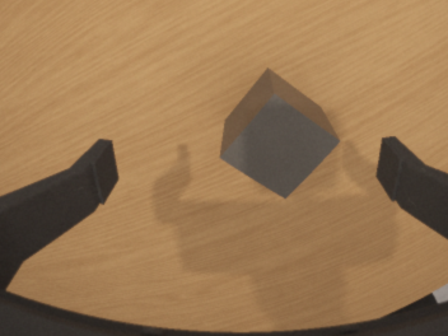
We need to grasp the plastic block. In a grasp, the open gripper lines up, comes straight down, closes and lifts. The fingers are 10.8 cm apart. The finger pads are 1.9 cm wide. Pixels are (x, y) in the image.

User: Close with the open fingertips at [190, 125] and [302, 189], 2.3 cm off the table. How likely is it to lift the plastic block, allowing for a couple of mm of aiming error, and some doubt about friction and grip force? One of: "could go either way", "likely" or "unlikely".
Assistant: could go either way
